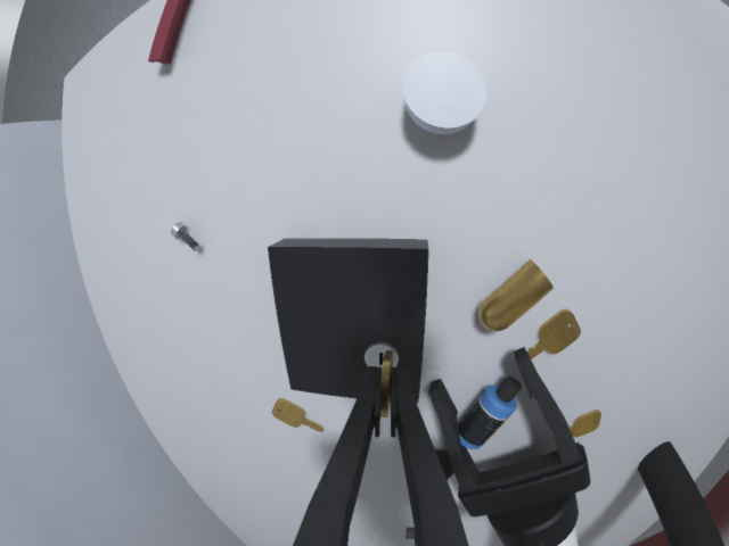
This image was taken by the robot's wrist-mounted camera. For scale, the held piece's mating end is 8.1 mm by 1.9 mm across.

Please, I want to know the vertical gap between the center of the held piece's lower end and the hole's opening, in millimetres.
3

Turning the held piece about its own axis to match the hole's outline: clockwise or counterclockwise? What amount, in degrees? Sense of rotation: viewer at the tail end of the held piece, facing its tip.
0 degrees

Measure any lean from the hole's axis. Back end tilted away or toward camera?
toward

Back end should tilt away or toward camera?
away

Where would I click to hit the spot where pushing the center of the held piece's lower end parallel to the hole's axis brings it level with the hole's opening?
(392, 359)

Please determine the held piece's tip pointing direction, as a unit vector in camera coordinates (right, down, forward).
[0.15, 0.01, 0.99]

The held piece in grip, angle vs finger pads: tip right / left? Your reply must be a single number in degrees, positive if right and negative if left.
+4

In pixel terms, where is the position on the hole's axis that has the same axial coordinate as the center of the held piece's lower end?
(380, 362)

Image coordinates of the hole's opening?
(381, 359)

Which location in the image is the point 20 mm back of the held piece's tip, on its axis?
(388, 374)

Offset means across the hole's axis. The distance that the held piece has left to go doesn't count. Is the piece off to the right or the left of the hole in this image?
The right

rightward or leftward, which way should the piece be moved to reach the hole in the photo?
leftward

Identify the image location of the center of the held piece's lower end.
(391, 362)
